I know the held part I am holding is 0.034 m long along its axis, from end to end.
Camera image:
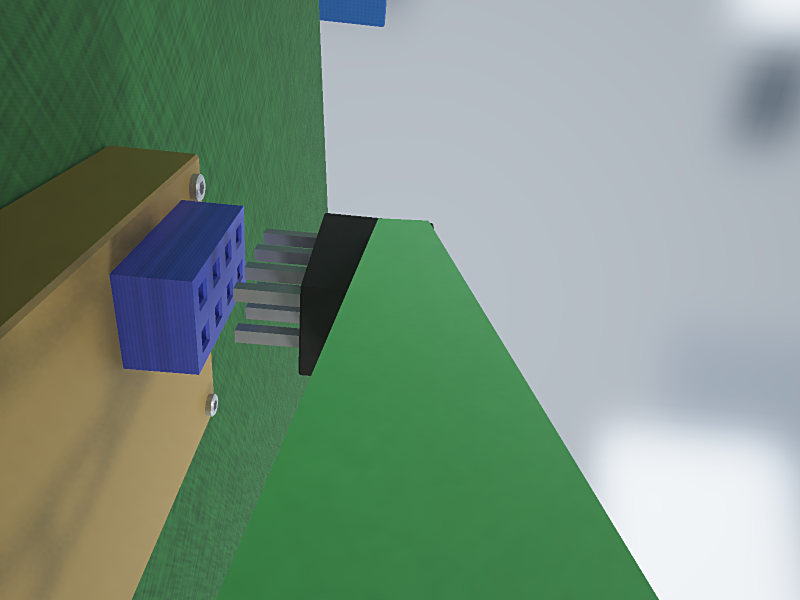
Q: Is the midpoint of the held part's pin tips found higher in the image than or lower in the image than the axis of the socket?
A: Higher

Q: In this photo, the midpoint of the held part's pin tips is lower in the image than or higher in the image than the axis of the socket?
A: Higher

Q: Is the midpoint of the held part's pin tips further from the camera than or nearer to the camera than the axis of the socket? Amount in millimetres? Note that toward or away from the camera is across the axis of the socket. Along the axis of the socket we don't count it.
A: Further, 2.1 mm

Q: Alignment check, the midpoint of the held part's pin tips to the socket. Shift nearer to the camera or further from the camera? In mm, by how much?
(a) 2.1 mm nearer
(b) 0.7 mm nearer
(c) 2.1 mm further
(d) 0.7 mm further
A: a

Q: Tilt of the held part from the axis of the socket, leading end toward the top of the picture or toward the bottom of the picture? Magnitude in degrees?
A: 0°

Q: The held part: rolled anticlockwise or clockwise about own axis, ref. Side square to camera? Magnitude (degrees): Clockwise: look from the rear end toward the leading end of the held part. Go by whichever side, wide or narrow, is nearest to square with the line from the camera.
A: Anticlockwise, 28°

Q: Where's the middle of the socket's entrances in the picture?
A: (223, 282)

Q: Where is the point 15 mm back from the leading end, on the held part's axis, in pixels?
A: (332, 287)

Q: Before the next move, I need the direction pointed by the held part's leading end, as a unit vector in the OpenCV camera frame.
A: [-0.99, -0.09, -0.05]

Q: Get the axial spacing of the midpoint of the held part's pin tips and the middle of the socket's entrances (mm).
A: 4.6 mm

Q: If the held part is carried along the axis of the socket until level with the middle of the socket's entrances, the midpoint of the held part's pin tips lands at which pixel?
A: (226, 278)

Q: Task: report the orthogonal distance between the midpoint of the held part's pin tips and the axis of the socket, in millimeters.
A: 2.3 mm
